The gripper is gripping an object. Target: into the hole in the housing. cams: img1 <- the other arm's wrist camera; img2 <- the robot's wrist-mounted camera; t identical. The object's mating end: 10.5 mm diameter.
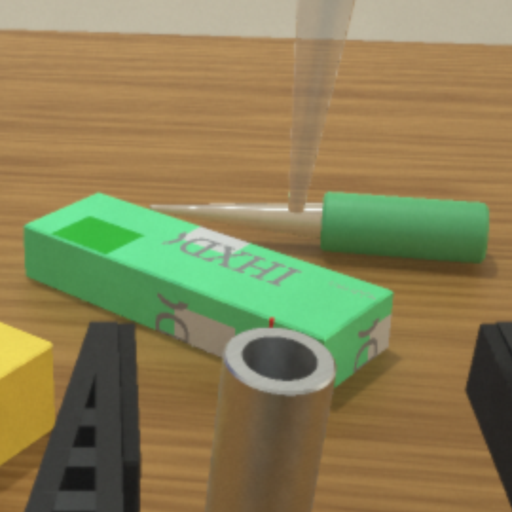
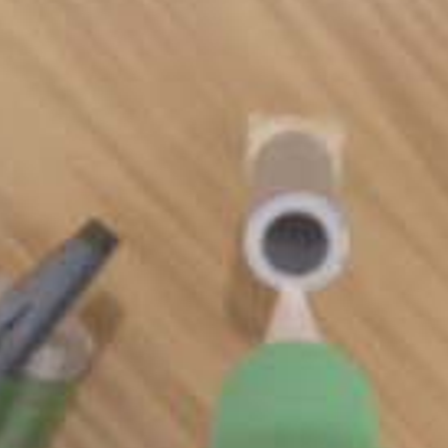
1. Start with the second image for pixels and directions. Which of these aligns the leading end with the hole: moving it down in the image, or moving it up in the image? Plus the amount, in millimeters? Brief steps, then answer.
Leading end at (291, 284), hole at (295, 243)
Gap along the axis ≈ 24.7 mm
Pushed straight in, it lands at (290, 241)
Its miss has a component of 2.4 px up in the image
Scale that way ≈ 6.08 px/mm
Offset = 2.4 / 6.08 = 0.4 mm
So: down, 0.4 mm
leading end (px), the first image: (295, 209)
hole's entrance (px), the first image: (279, 358)
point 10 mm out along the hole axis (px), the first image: (288, 300)
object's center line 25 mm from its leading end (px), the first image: (320, 35)
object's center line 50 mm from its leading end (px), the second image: (293, 410)
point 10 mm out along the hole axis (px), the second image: (295, 260)
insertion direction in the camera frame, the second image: [-0.06, -0.28, 0.96]
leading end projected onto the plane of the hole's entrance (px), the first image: (274, 358)
